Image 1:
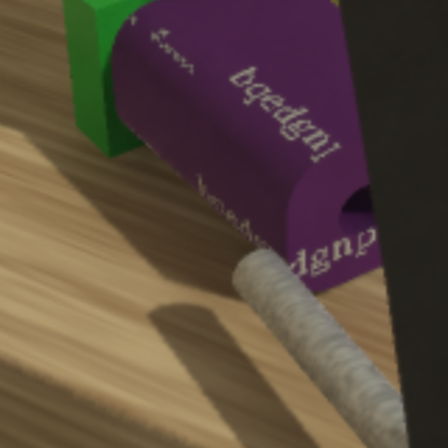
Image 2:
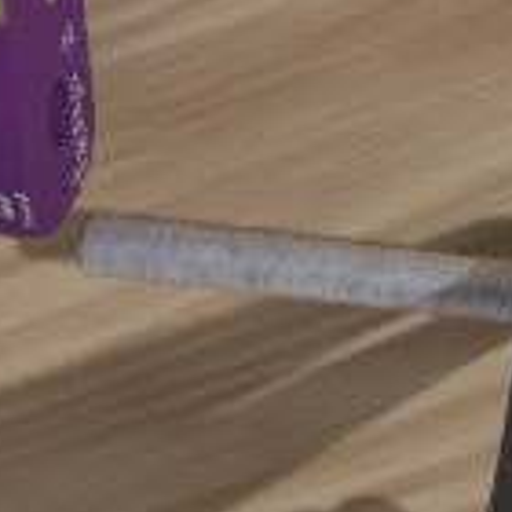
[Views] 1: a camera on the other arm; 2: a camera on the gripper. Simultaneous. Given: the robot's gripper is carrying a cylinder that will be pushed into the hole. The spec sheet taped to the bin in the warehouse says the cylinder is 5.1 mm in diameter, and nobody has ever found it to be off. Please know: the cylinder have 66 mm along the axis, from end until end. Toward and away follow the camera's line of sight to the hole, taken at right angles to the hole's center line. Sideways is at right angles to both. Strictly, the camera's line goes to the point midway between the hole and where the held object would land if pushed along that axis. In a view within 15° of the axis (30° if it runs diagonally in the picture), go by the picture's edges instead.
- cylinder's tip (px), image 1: (253,268)
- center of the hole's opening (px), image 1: (363,210)
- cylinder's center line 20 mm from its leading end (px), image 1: (361,394)
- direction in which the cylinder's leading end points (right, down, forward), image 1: [-0.45, -0.51, 0.74]
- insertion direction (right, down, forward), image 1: [-0.52, -0.48, 0.70]
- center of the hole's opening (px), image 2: (60,113)
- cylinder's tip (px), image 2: (82,243)
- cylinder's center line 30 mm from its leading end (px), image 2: (434,283)
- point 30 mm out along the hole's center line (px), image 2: (431,126)
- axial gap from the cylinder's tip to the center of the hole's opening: 0.3 mm
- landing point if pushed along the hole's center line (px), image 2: (78,243)
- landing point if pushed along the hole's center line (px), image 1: (251,266)
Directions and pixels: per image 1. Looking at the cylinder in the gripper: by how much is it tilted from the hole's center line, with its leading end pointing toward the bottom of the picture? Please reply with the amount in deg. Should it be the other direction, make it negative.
-4
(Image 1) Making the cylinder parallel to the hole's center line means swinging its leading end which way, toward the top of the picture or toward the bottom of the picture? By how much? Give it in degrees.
down, 4°
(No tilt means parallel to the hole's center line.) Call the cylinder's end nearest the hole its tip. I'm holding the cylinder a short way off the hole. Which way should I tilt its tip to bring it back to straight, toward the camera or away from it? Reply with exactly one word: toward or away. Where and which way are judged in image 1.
toward
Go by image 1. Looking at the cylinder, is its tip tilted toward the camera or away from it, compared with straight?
away
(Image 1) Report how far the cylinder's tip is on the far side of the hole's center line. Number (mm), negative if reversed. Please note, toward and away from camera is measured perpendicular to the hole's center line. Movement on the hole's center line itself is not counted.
-6.7
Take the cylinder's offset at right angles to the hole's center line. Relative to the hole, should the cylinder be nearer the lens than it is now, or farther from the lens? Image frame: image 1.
Farther
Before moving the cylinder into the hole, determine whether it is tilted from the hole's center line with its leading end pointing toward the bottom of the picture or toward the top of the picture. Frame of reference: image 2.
up
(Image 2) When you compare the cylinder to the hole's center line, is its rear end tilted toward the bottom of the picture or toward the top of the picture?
down
